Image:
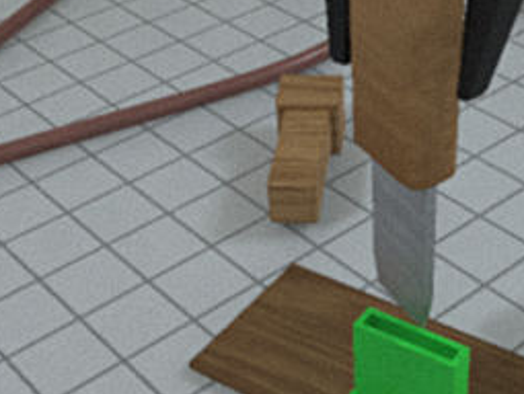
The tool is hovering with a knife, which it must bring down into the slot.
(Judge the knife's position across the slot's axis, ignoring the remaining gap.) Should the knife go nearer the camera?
Yes

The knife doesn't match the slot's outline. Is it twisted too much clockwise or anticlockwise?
clockwise

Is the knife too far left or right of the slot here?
left

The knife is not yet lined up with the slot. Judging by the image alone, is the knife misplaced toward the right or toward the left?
Toward the left

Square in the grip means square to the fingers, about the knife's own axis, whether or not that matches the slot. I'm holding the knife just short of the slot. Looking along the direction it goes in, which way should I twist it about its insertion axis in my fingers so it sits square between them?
Counterclockwise

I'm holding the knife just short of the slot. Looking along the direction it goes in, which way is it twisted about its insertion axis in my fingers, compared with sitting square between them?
Clockwise
